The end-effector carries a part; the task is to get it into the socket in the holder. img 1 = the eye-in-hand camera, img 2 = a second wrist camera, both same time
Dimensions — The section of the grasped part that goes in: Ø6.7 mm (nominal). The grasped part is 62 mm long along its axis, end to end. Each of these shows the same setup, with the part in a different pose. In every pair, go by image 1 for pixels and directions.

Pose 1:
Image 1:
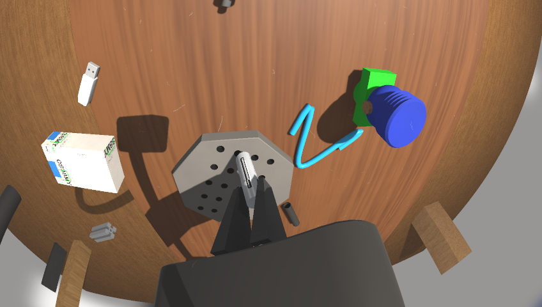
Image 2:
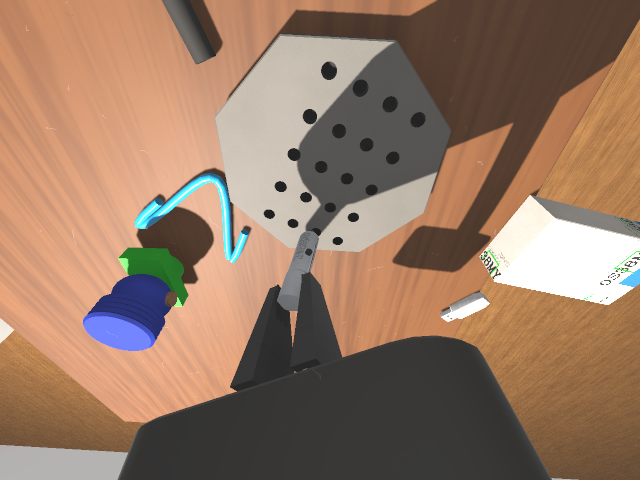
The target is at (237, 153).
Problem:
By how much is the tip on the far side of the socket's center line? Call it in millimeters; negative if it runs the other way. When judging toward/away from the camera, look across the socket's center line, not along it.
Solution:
0
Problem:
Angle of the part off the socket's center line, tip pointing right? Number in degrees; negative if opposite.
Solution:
-7
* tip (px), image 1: (241, 154)

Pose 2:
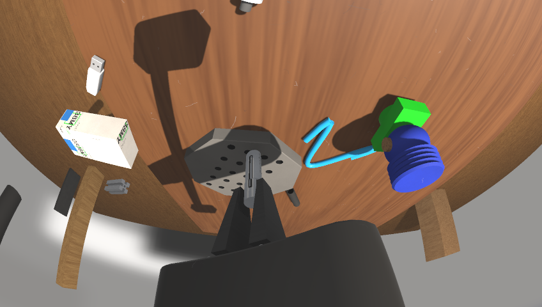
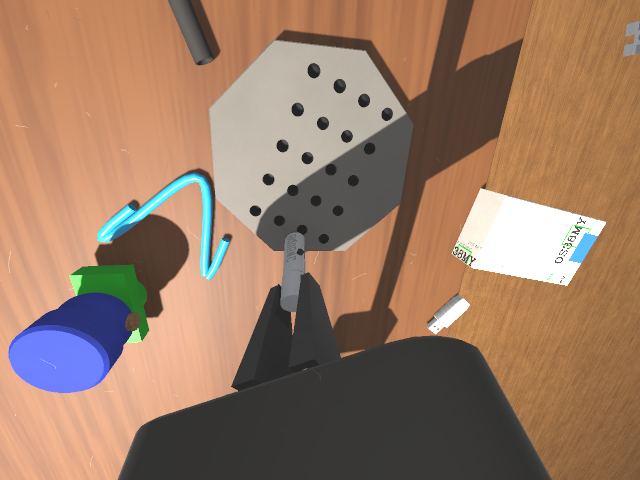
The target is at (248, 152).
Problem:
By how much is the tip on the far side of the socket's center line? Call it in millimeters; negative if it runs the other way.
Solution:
-4
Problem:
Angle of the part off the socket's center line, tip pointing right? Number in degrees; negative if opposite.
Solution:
-2
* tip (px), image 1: (253, 151)

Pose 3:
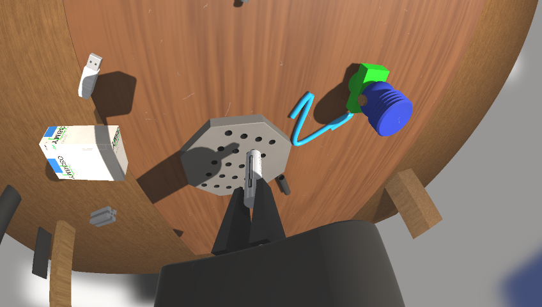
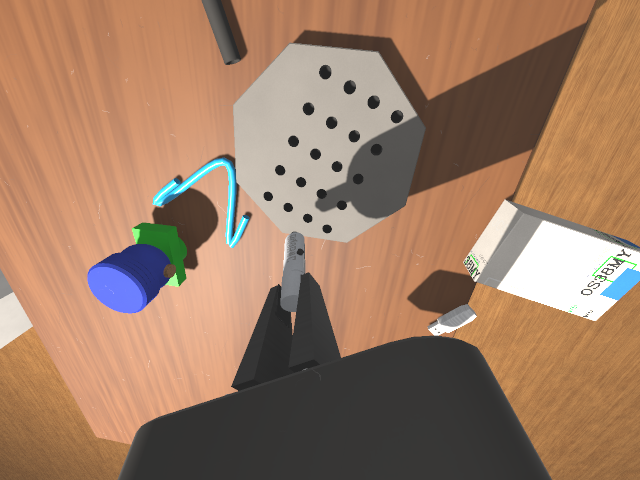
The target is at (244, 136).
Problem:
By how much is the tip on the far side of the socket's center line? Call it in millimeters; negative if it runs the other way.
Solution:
-2
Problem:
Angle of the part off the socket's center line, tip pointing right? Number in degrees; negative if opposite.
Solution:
10
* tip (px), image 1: (253, 151)

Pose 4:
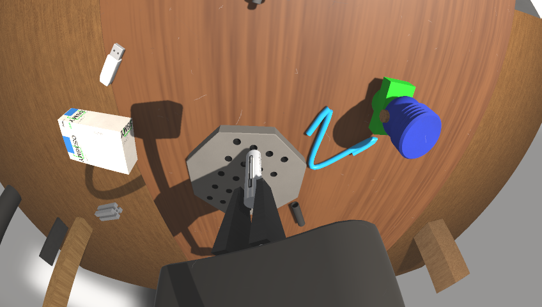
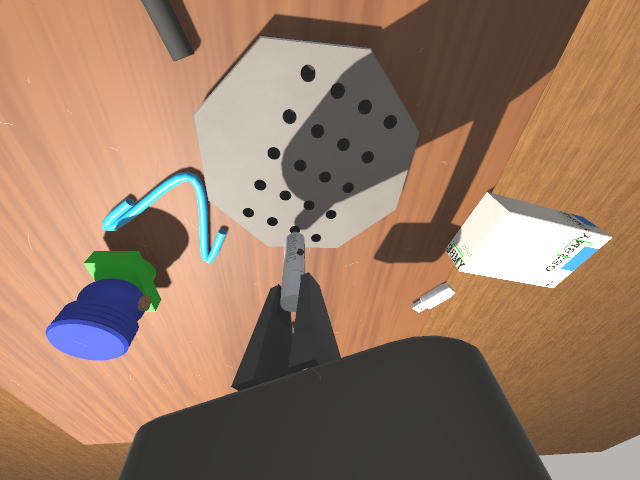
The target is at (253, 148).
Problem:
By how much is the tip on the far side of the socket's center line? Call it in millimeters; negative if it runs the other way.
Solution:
0
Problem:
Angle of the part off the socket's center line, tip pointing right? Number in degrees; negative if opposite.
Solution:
0
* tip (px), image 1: (253, 151)
